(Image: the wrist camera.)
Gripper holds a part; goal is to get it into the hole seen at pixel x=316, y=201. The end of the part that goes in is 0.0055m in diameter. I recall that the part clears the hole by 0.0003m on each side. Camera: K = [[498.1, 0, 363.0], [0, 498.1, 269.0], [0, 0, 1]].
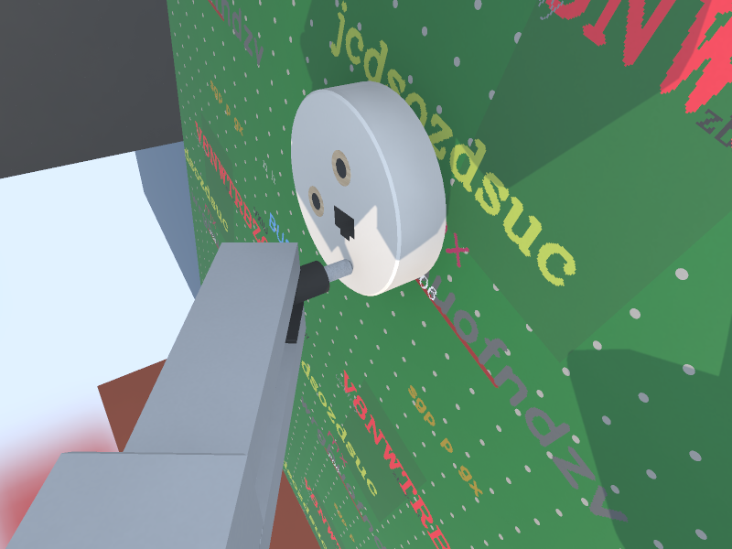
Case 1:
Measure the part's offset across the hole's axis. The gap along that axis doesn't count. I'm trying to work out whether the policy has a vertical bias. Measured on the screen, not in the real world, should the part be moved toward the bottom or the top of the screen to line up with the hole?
Top

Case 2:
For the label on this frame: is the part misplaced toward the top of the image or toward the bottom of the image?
Bottom

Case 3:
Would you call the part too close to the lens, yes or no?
Yes
